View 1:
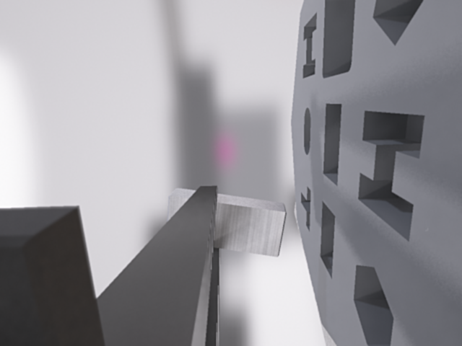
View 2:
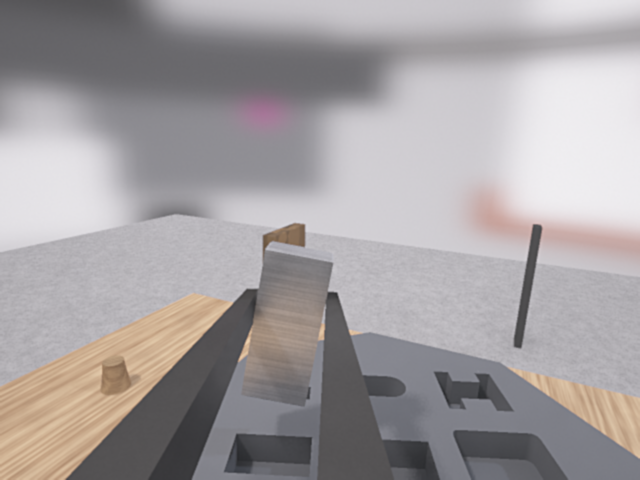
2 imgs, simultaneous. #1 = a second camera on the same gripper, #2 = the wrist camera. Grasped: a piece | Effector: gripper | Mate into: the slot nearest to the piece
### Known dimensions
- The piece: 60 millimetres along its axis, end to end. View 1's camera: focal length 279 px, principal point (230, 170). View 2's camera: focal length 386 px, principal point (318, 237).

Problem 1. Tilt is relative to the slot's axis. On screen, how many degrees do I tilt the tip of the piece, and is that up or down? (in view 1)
10°, up

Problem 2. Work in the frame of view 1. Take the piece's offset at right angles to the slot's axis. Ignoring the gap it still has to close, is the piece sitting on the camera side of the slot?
No

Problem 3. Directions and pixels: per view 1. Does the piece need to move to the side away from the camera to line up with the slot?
No

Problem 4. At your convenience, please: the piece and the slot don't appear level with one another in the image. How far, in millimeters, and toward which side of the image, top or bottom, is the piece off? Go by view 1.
Toward the top, 4.7 mm

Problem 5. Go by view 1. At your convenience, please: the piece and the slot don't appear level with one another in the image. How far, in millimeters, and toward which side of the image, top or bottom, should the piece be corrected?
Toward the bottom, 4.7 mm
